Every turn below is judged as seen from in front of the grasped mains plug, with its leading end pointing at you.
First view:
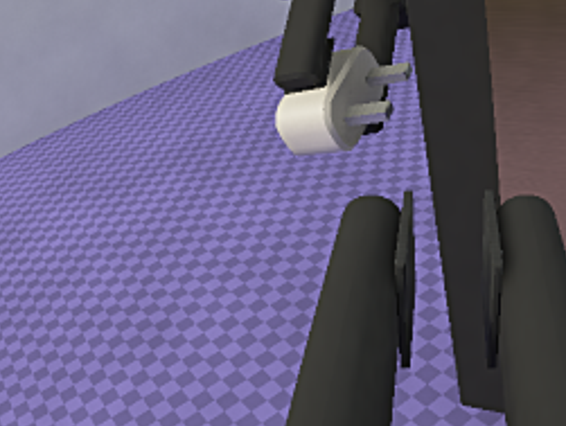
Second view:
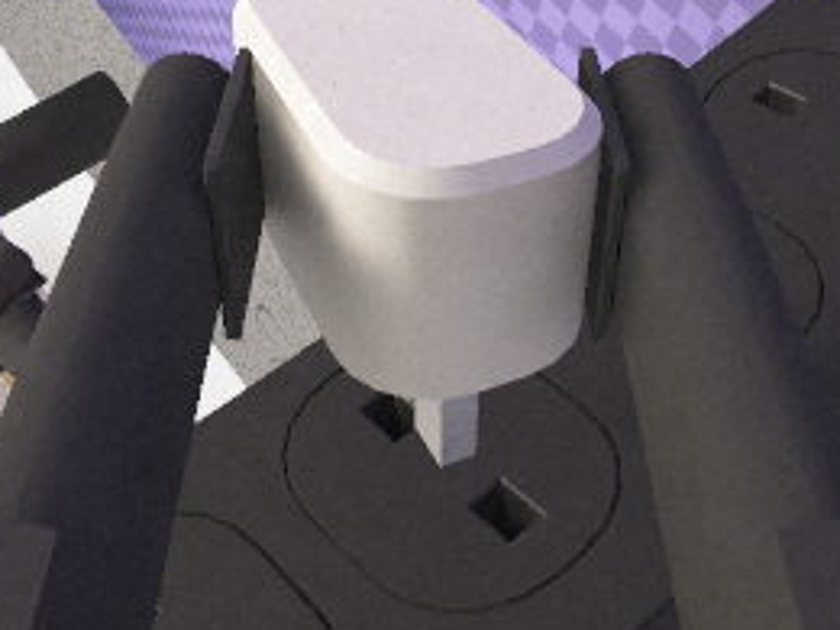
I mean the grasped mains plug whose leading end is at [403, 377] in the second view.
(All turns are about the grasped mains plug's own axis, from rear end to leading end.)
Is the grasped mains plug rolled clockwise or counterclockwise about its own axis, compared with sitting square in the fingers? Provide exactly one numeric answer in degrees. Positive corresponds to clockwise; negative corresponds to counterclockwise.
23.9

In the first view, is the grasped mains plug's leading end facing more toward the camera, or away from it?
toward
